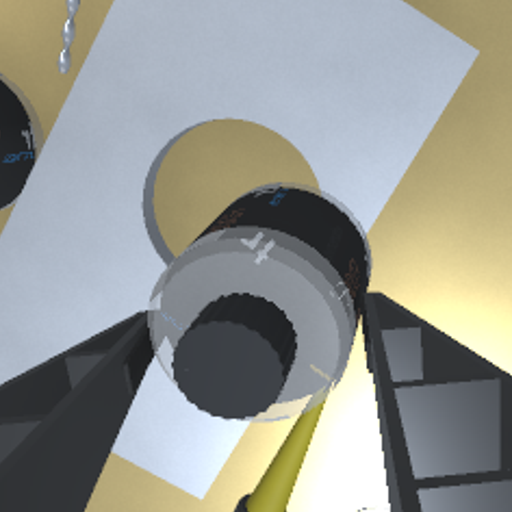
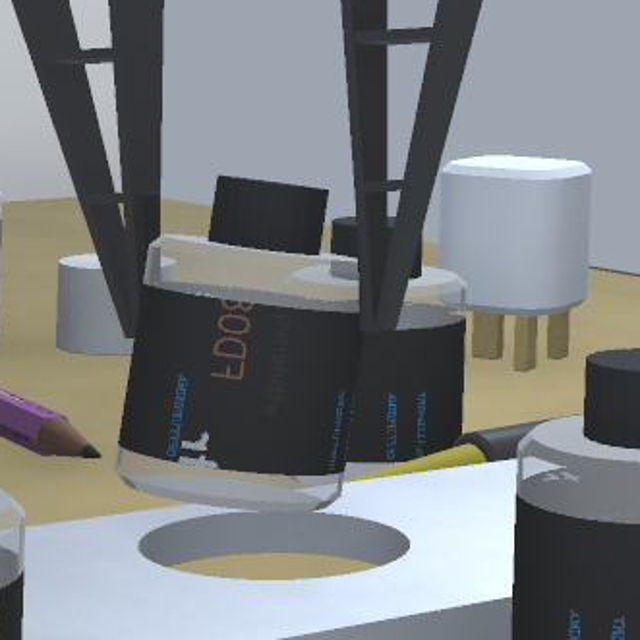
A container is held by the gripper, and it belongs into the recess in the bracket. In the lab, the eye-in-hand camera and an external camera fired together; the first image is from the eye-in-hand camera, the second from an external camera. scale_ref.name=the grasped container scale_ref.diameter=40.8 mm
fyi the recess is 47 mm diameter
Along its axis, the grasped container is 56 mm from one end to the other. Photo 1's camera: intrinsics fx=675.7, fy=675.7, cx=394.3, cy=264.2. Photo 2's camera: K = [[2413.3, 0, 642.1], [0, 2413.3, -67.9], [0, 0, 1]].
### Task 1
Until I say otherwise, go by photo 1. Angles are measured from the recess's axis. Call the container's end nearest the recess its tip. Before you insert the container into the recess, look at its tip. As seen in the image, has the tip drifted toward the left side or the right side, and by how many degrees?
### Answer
The right side, 3 degrees
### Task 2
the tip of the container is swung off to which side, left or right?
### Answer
right
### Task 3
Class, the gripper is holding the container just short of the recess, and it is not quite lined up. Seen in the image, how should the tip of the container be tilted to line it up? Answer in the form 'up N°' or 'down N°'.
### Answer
down 8°
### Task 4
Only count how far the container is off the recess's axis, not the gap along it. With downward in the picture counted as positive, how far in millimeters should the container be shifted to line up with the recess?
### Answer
-11 mm
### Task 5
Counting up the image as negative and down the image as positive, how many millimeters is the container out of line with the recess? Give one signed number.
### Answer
+11 mm
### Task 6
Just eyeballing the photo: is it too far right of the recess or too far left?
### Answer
It's too far right.
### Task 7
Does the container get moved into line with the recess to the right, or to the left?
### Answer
left
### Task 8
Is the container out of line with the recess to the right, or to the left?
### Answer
right
